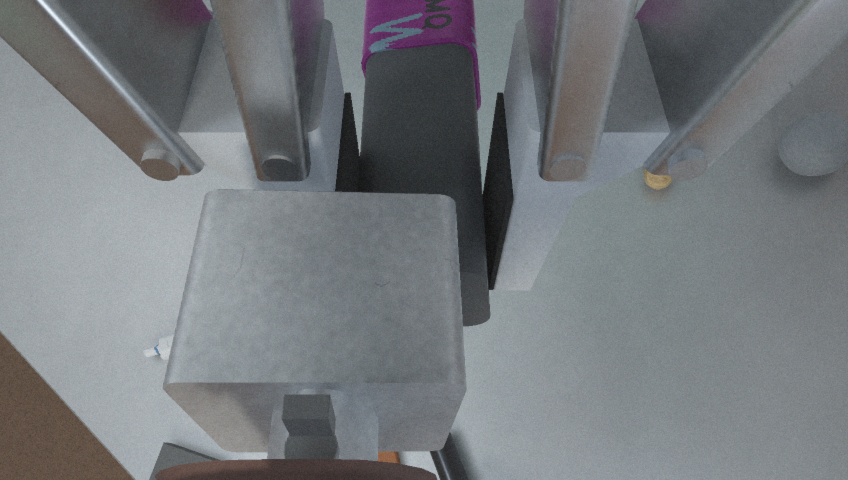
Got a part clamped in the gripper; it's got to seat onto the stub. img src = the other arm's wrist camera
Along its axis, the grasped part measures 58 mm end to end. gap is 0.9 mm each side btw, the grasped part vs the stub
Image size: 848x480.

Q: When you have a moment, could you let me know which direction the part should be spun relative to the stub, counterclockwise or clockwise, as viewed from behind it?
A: Counterclockwise
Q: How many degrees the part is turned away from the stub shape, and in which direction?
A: 12° clockwise
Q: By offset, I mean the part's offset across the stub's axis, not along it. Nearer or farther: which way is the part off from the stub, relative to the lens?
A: Nearer
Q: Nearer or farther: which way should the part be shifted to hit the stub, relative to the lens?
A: Farther
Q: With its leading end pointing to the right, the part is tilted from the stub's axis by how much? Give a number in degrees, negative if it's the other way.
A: -1
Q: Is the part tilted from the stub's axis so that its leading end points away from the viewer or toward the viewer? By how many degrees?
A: 1 degree away
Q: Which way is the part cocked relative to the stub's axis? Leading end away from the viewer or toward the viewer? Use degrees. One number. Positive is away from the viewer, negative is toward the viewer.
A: +1
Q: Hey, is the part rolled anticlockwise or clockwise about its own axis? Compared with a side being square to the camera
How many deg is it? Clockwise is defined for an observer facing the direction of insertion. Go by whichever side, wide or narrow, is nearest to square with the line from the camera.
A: 5 degrees anticlockwise
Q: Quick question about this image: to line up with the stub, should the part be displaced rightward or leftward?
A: It should be displaced rightward.
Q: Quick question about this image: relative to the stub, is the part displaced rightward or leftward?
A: It's displaced leftward.
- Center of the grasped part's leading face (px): [338, 254]
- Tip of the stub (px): [424, 304]
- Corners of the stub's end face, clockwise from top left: [345, 279], [485, 270], [491, 325], [374, 331]
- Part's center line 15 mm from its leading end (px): [331, 361]
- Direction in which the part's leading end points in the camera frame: [-0.02, -0.85, 0.53]
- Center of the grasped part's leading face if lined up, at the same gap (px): [424, 323]
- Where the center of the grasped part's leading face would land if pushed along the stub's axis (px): [340, 231]
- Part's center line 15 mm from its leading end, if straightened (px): [329, 362]
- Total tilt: 2 degrees
